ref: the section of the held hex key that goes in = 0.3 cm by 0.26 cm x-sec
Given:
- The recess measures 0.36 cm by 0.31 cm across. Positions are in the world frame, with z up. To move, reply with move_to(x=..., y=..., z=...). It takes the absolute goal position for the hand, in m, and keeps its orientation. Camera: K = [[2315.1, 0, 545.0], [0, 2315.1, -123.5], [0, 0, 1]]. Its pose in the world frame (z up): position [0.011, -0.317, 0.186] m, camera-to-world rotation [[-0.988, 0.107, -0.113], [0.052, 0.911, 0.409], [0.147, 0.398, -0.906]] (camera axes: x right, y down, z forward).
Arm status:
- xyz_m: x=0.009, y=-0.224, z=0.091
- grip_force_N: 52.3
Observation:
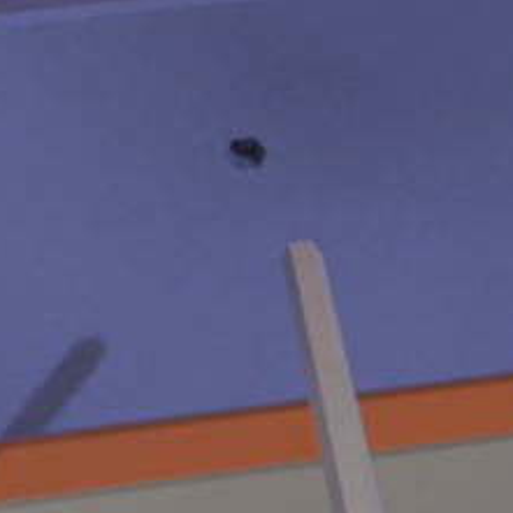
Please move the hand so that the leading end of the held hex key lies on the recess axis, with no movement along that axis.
move_to(x=0.013, y=-0.220, z=0.091)
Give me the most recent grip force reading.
52.3 N
